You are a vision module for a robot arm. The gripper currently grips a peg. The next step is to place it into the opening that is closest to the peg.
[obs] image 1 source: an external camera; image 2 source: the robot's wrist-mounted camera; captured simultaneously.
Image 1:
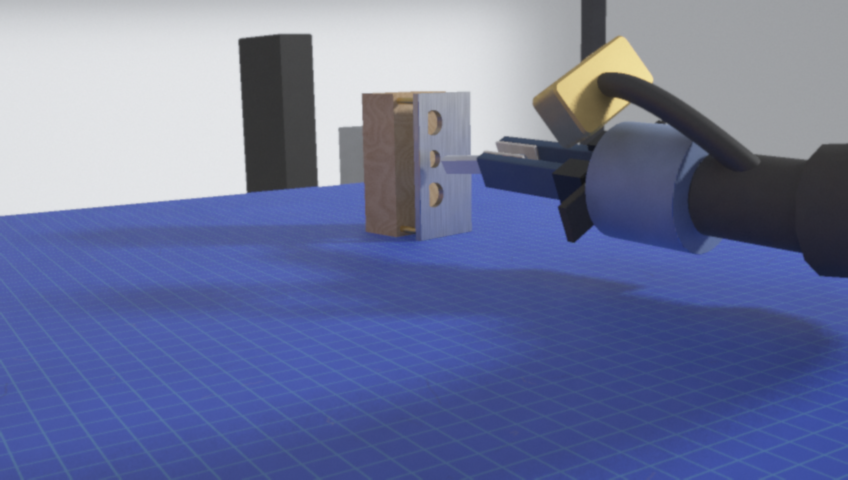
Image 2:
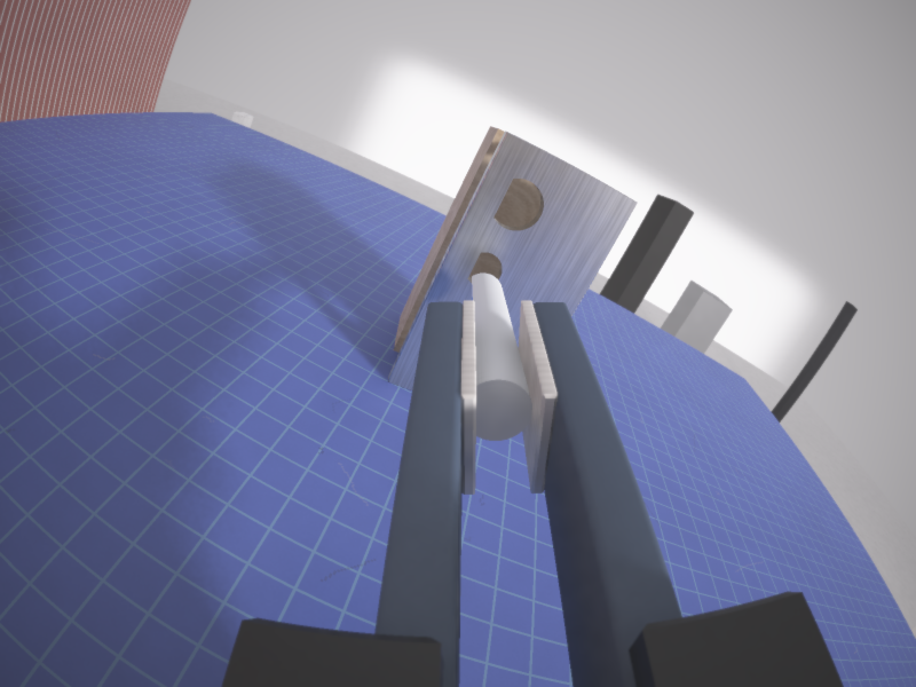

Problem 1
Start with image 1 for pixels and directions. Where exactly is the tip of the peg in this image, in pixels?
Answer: (447, 164)
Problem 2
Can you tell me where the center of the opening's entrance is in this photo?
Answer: (434, 159)
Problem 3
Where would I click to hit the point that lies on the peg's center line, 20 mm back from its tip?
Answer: (465, 164)
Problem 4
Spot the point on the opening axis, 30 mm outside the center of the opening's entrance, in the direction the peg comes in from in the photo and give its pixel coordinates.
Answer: (463, 161)
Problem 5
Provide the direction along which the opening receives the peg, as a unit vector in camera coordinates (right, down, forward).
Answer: [-0.69, -0.12, 0.72]
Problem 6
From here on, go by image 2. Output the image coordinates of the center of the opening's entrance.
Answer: (483, 269)
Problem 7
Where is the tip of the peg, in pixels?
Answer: (482, 292)
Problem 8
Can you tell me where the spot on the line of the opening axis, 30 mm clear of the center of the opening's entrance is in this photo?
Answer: (491, 303)
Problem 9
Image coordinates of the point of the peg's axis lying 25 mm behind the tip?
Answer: (485, 317)
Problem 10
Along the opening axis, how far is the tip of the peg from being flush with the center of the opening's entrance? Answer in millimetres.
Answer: 13.2 mm
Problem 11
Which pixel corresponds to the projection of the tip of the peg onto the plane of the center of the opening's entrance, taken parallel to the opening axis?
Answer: (480, 278)
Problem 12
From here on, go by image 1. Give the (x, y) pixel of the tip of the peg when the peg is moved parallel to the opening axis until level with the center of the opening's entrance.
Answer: (434, 163)
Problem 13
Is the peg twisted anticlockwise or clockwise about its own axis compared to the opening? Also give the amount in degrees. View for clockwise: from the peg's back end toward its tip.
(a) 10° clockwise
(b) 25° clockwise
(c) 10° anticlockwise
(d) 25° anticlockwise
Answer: d
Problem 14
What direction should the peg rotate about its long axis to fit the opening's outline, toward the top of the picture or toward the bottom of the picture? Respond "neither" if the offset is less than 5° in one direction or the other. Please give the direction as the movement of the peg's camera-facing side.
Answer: up
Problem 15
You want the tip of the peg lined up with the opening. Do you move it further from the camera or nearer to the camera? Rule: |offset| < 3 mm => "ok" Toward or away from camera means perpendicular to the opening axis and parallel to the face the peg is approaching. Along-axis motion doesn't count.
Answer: ok
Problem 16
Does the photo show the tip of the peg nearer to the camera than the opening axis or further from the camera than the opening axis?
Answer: further
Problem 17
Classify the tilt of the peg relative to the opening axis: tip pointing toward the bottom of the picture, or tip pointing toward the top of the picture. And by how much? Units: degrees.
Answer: 4° down
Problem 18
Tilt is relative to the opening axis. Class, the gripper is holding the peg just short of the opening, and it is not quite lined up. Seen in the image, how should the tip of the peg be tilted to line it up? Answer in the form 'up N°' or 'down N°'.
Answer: up 4°
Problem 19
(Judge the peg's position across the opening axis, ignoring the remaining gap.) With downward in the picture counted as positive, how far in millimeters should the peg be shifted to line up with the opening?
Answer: -3.3 mm
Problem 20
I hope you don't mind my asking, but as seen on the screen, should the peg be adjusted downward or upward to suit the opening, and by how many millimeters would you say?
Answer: Upward, 3.3 mm
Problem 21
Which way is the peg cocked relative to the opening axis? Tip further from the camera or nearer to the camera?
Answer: further
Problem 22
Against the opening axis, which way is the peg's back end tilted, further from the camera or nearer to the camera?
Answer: nearer
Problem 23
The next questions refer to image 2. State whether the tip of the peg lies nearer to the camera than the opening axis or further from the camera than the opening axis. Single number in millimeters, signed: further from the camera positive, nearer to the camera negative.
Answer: +2.8
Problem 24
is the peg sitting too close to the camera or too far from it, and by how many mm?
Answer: too far from the camera, 2.8 mm
